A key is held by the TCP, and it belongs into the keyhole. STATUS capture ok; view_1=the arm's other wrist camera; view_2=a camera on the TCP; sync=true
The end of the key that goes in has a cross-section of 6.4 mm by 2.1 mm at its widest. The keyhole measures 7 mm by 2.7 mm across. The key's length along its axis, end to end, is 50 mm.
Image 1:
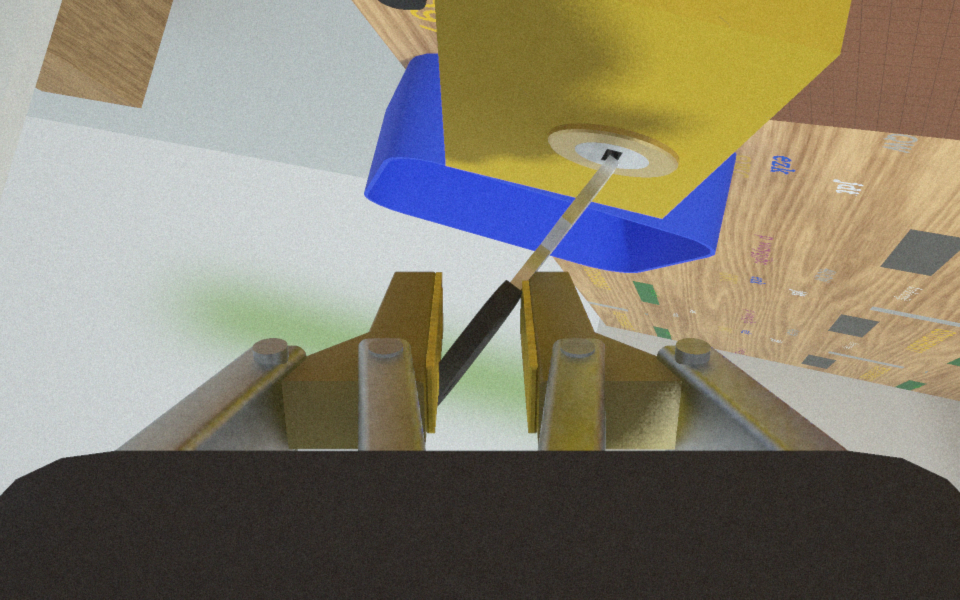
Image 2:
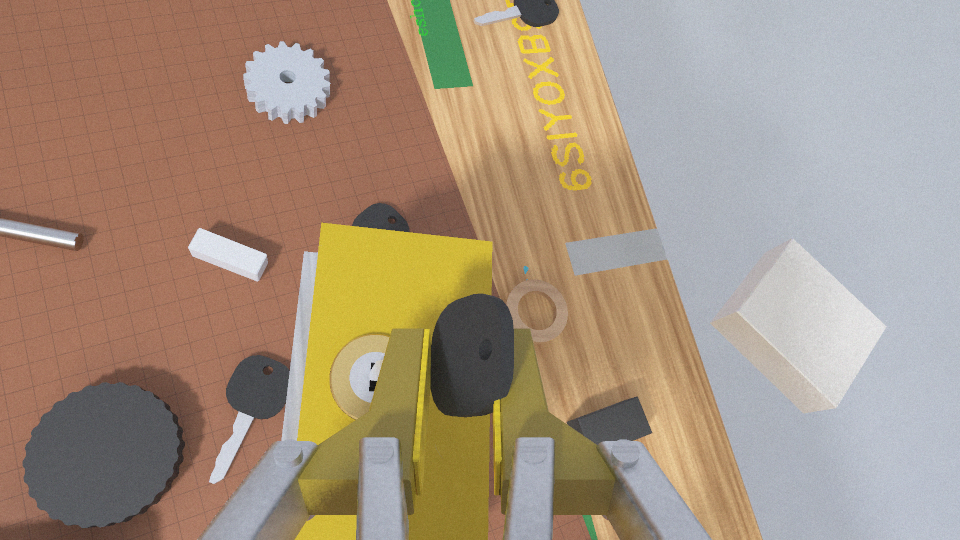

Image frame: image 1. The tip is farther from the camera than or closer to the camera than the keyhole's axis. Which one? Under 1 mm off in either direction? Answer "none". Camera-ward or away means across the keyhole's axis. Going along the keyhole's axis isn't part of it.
none
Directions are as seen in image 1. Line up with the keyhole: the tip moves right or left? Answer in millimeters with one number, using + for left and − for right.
0.6
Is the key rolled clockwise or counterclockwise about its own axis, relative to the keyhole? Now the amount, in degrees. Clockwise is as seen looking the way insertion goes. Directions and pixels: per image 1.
counterclockwise, 1°
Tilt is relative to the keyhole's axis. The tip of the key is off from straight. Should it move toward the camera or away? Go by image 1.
toward
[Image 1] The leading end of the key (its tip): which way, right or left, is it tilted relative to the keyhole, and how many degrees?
Right, 24°
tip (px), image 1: x=614, y=160
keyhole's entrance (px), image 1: x=611, y=155
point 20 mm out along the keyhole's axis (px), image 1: x=584, y=272
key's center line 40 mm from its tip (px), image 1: x=465, y=352
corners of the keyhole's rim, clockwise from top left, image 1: x=607, y=148, x=623, y=152, x=616, y=163, x=600, y=159
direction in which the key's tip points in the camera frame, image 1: [0.61, -0.78, 0.12]
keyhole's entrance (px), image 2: x=375, y=377
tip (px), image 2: x=373, y=376
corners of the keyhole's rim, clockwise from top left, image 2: x=371, y=362, x=382, y=363, x=380, y=392, x=368, y=391
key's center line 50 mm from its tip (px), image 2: x=506, y=347
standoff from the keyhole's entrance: 0.6 mm
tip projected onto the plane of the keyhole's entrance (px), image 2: x=373, y=376
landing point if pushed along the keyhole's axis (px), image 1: x=614, y=156
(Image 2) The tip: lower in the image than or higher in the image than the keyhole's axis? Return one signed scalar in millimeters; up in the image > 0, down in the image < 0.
0.1
